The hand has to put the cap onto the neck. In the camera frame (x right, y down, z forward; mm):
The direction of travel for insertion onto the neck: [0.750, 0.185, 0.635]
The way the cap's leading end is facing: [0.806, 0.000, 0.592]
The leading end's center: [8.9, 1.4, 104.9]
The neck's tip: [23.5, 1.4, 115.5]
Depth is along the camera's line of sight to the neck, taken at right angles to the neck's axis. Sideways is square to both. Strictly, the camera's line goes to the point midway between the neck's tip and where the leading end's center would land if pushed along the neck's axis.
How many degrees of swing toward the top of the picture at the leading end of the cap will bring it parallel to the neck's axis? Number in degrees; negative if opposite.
-11
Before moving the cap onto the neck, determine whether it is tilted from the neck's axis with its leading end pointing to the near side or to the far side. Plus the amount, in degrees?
2 degrees to the near side
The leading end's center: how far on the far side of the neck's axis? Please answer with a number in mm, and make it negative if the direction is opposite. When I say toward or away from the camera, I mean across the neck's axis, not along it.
1
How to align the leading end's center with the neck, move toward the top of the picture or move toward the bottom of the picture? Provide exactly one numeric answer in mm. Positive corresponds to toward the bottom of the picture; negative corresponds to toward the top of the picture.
-4
